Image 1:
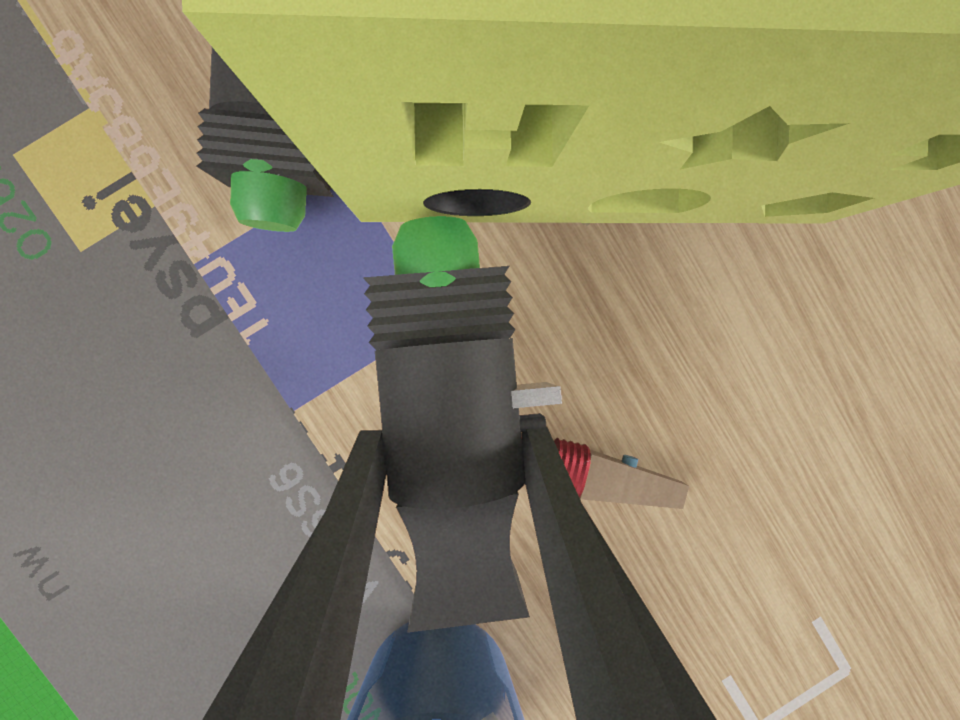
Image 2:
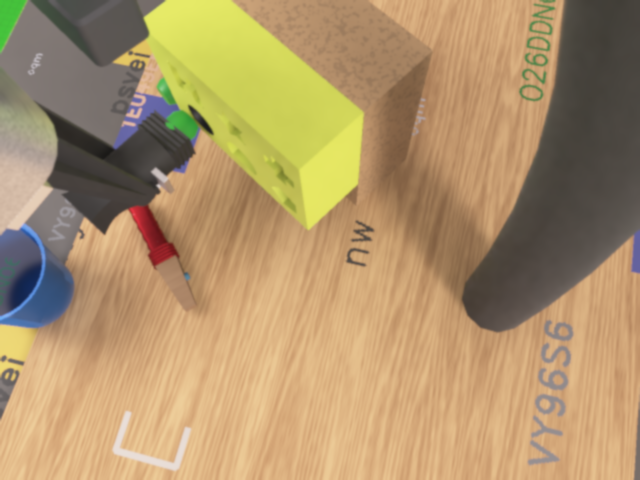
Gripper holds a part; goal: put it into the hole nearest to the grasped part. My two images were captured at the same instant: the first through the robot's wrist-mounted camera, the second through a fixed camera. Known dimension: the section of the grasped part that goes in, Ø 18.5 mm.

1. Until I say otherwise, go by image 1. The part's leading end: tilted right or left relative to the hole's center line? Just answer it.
Left
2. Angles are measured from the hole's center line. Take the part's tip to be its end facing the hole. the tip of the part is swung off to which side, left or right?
left
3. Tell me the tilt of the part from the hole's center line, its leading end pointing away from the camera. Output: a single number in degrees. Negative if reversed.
2.4
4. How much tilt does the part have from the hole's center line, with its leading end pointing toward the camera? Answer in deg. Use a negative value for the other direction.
-2.4
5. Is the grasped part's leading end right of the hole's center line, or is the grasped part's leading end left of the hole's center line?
Left
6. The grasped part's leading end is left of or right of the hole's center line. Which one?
Left
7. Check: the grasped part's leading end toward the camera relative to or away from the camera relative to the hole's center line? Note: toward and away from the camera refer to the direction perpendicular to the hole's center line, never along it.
Away
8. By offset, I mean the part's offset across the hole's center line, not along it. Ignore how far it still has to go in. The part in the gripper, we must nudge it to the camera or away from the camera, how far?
To the camera, 6.5 mm.
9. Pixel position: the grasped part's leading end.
[433, 225]
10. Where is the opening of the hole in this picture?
[477, 204]
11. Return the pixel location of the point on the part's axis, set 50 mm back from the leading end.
[454, 454]
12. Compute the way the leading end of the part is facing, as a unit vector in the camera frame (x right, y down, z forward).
[-0.09, -1.00, -0.02]
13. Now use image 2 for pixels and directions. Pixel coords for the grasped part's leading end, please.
[189, 119]
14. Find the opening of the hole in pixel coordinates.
[200, 120]
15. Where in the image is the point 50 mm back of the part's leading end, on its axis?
[126, 176]
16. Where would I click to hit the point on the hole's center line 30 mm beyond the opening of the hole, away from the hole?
[161, 153]
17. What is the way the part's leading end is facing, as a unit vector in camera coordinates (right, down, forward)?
[0.65, -0.71, 0.27]
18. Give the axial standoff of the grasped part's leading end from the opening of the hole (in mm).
3.0 mm
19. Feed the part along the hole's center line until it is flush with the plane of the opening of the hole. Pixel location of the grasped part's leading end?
[193, 116]
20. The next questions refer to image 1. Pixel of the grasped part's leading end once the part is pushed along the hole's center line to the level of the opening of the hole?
[433, 211]
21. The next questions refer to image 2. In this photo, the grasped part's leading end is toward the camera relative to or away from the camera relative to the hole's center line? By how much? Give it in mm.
Away, 10.5 mm
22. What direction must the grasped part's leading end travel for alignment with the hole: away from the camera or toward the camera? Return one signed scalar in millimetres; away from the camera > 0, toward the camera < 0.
-10.5
